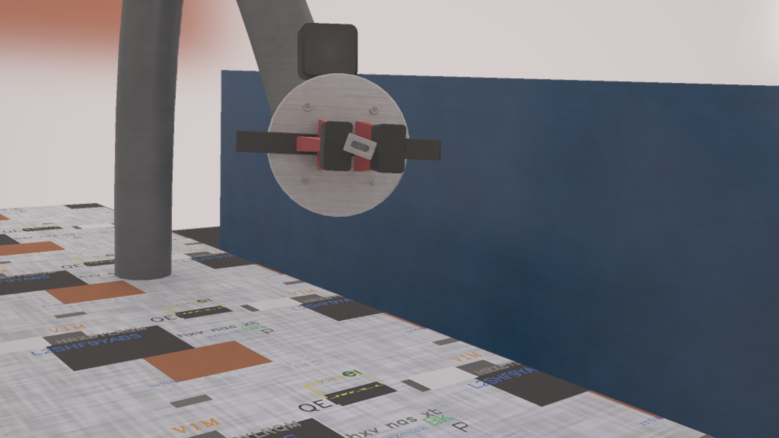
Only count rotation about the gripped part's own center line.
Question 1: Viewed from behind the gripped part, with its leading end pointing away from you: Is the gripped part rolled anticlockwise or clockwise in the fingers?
Anticlockwise

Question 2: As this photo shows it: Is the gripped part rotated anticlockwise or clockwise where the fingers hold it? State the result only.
Clockwise

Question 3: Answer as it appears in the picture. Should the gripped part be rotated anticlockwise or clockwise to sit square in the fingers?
Anticlockwise

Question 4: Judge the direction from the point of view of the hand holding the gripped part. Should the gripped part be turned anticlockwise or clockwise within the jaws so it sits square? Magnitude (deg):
Clockwise, 18°
